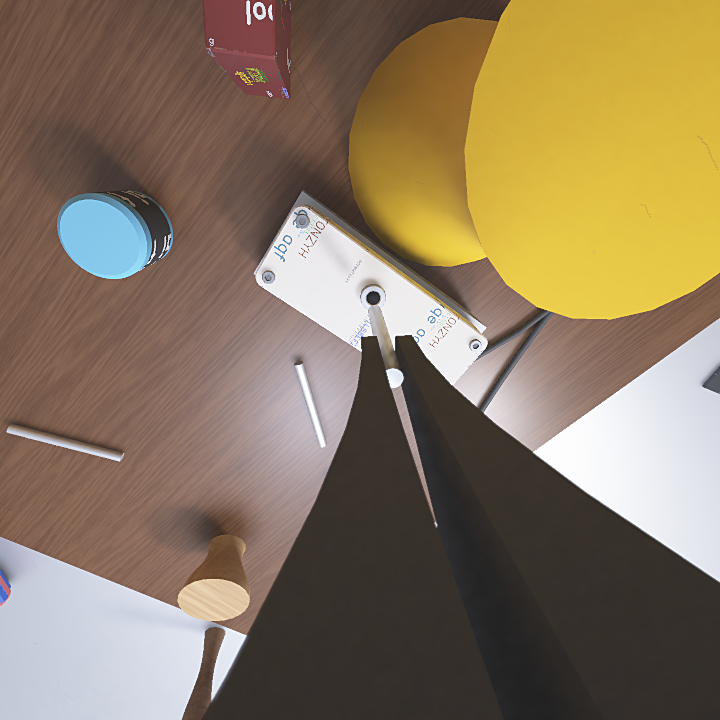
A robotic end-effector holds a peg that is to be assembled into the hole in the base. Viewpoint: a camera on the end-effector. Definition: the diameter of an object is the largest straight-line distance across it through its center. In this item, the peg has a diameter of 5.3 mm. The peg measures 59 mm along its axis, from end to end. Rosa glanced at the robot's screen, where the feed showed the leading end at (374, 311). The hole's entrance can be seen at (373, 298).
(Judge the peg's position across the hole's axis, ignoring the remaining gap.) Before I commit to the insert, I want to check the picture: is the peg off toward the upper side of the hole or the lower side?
It's off toward the lower side in the picture.
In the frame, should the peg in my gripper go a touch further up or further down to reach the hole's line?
up
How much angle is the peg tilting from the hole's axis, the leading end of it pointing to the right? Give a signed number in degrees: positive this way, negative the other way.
-1
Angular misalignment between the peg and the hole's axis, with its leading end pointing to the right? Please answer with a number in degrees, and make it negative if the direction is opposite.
-1
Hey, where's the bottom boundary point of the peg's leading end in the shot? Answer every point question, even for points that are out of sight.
(374, 317)
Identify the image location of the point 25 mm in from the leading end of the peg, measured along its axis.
(380, 332)
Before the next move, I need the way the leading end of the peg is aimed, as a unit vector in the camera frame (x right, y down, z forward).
[-0.03, -0.40, 0.92]
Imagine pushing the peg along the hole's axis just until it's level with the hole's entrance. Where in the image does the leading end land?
(373, 303)
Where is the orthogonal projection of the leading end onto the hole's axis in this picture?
(374, 305)
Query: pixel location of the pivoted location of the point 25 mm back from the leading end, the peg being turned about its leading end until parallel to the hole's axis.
(378, 332)
